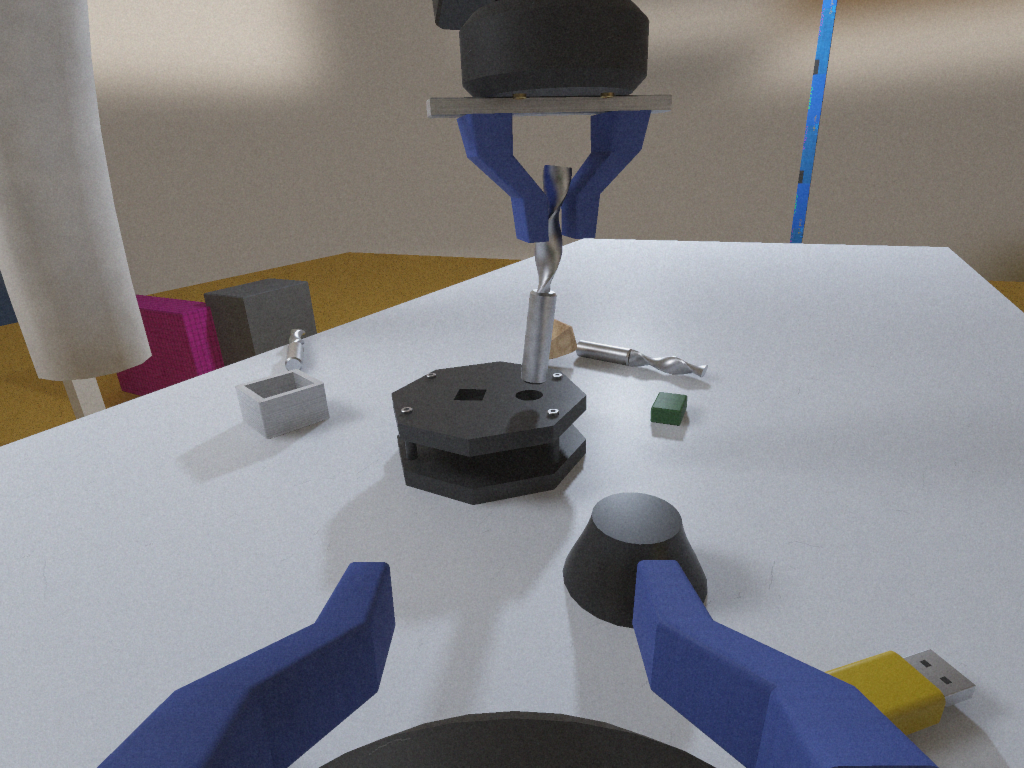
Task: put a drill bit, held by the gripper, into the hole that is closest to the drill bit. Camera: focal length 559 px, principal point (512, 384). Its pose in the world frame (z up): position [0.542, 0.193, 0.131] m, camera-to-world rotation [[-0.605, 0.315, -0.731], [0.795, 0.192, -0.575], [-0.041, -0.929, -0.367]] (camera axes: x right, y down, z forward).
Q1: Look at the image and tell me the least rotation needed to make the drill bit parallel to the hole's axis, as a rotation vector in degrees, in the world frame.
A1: [5, 6, 0]

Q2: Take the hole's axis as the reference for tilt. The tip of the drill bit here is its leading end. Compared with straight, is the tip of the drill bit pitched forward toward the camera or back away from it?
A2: The tip is pitched forward toward the camera.

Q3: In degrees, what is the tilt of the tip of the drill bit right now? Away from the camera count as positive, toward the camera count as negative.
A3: -2°

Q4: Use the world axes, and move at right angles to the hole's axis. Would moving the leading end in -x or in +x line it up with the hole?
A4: -x

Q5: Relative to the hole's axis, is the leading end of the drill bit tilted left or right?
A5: left

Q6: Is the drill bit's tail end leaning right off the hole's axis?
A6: yes
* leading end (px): (533, 380)
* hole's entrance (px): (529, 395)
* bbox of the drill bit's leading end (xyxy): [523, 377, 543, 384]
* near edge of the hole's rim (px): (529, 400)
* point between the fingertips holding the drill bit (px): (555, 237)
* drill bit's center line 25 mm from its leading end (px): (539, 327)
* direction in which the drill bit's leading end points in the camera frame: [-0.10, 0.94, 0.33]
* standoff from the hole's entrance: 8.5 mm
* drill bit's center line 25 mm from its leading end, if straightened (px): (531, 327)
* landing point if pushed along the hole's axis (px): (533, 398)
